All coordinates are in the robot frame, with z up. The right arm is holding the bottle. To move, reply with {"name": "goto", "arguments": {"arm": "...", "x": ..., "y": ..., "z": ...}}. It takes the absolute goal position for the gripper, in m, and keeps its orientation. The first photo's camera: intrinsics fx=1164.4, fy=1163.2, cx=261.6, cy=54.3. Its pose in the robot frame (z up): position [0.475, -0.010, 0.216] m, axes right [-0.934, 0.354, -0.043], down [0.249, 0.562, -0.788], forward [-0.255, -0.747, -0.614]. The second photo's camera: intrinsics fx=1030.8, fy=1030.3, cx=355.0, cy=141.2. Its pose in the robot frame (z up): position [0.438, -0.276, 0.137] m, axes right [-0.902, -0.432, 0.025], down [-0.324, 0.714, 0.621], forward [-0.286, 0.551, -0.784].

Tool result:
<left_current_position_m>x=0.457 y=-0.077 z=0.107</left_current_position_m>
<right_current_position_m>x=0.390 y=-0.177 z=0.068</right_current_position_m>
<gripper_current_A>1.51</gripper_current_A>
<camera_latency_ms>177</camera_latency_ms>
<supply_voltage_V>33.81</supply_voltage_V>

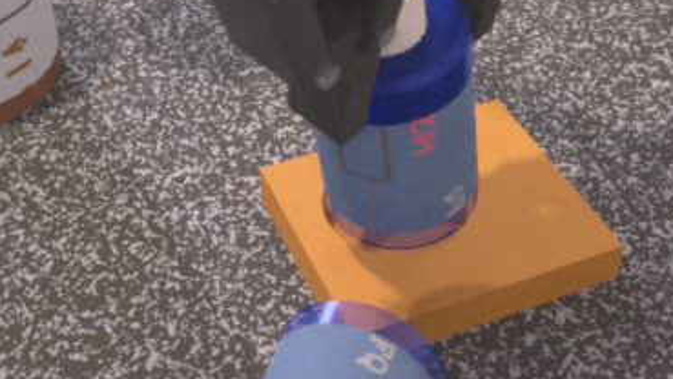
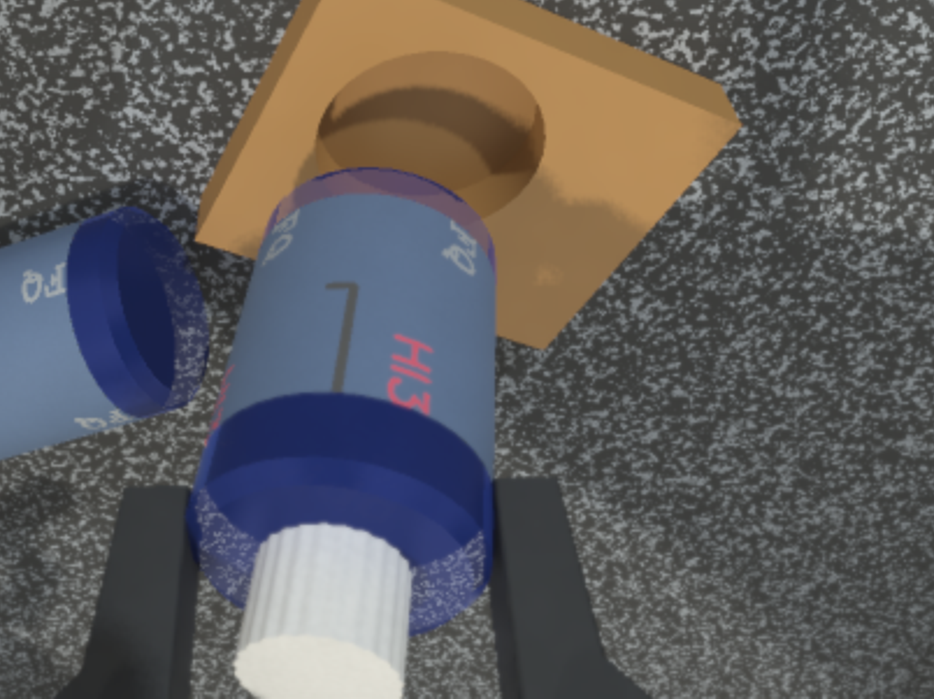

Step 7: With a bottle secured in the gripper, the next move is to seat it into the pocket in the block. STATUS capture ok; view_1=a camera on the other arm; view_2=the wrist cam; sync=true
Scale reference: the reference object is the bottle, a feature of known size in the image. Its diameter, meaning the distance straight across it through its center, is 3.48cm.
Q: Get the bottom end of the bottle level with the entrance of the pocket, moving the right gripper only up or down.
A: {"name": "goto", "arguments": {"arm": "right", "x": 0.390, "y": -0.177, "z": 0.054}}
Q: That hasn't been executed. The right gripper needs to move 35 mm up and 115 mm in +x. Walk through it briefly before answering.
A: Now at x=0.390 y=-0.177 z=0.068
Move by x=0.115 y=0.000 z=0.035
x: 0.390 + 0.115 = 0.505
y: -0.177 + 0.000 = -0.177
z: 0.068 + 0.035 = 0.103
=> {"name": "goto", "arguments": {"arm": "right", "x": 0.505, "y": -0.177, "z": 0.103}}
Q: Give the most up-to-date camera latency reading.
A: 177 ms
